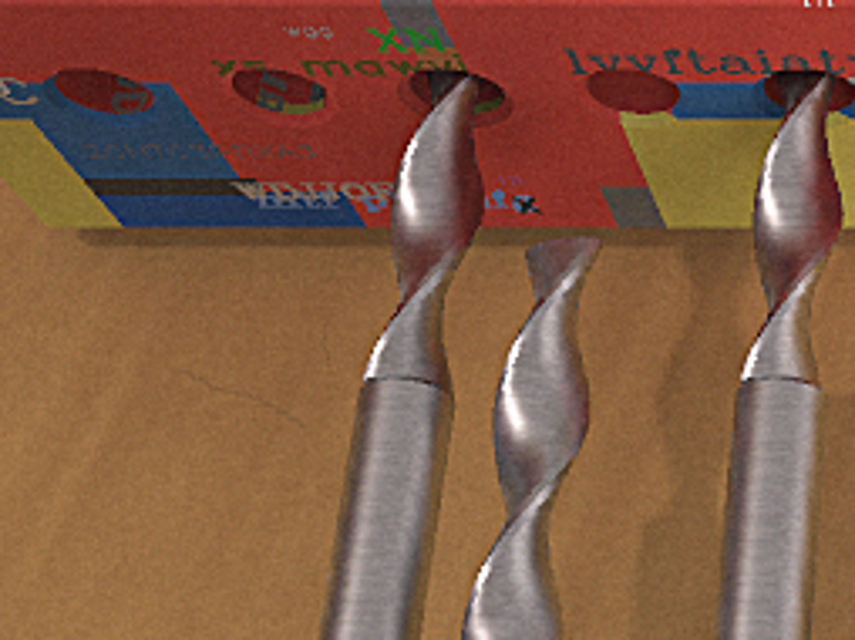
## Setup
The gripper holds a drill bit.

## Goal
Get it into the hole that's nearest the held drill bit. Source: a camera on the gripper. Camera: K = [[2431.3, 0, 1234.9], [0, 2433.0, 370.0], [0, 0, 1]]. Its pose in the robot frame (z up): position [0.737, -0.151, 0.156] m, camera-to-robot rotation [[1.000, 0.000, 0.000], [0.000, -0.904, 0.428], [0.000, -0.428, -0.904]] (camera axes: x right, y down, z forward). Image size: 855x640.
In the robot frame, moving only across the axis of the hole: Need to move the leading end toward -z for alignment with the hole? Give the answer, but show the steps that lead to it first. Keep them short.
Move to the right ≈ 2.9 mm, along [0.96, 0.00, -0.29]
Move further from the camera ≈ 0.6 mm, along [-0.29, 0.00, -0.96]
z: 2.9 × -0.29 + 0.6 × -0.96 = -1.4 mm
Final answer: yes
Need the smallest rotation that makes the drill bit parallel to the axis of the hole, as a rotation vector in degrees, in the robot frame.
[0, 0, 0]
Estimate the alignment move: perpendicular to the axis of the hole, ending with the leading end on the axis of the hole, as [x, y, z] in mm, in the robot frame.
[2.6, 0.0, -1.4]
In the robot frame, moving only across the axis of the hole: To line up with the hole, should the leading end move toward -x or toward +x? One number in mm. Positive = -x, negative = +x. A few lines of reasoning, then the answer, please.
Move to the right ≈ 2.9 mm, along [0.96, 0.00, -0.29]
Move further from the camera ≈ 0.6 mm, along [-0.29, 0.00, -0.96]
x: 2.9 × 0.96 + 0.6 × -0.29 = 2.6 mm
Final answer: -2.6
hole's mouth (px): (632, 98)
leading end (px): (564, 248)
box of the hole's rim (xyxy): [585, 74, 678, 122]
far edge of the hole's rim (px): (628, 121)
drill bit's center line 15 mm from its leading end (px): (534, 470)
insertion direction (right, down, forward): [0.00, -0.90, 0.43]
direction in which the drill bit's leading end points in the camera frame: [0.00, -0.90, 0.43]
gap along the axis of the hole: 11.9 mm
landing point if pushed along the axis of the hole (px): (586, 86)
